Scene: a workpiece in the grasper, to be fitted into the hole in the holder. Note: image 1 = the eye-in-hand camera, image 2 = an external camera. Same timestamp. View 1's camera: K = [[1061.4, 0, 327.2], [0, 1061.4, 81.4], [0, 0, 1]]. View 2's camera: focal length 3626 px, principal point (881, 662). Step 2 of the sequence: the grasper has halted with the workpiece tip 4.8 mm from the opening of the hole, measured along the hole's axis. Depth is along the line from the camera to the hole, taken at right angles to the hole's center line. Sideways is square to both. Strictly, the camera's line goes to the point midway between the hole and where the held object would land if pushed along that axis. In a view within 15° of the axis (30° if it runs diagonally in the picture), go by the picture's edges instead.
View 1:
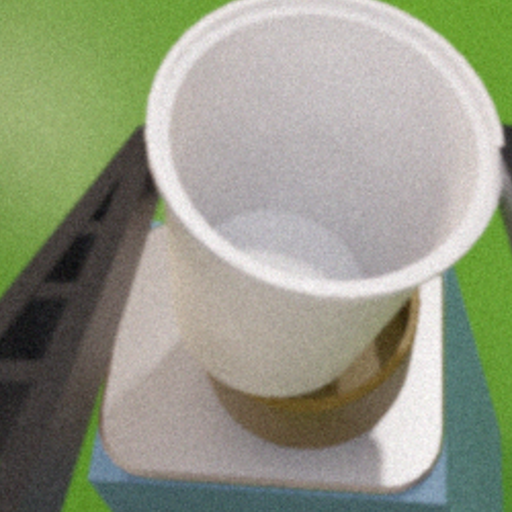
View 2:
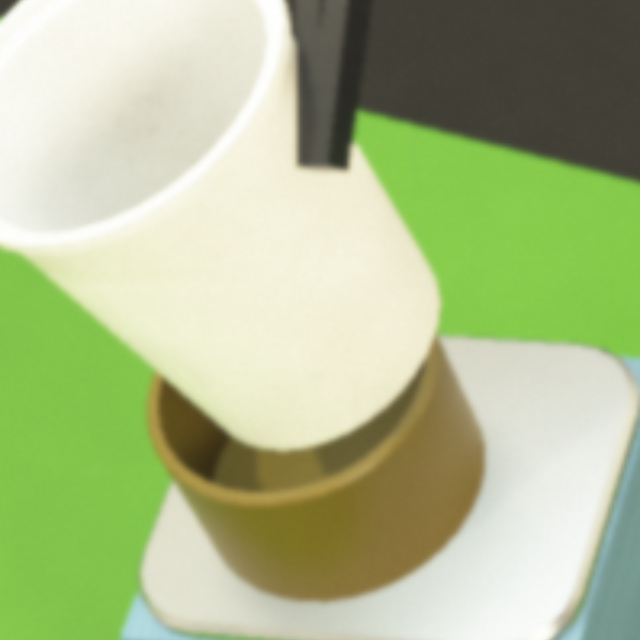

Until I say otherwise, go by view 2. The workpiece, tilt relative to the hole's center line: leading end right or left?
right
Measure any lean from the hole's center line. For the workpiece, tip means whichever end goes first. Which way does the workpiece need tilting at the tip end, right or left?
Left
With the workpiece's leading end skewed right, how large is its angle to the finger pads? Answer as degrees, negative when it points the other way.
+10
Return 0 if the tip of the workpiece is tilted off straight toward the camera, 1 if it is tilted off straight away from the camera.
0
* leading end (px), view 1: (273, 297)
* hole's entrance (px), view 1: (306, 295)
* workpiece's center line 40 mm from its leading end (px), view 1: (316, 168)
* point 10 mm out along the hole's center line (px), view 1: (305, 270)
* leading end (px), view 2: (321, 340)
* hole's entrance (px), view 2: (290, 379)
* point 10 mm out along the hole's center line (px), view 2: (264, 330)
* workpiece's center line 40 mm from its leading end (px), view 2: (152, 139)
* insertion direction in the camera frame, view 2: [0.19, 0.53, 0.83]
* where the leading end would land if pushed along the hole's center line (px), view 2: (333, 364)
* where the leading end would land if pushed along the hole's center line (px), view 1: (274, 309)
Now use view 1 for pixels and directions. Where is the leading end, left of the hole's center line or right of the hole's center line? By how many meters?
left, 0.0053 m
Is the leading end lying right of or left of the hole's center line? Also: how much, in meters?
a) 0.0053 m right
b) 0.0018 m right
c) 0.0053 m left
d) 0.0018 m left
c
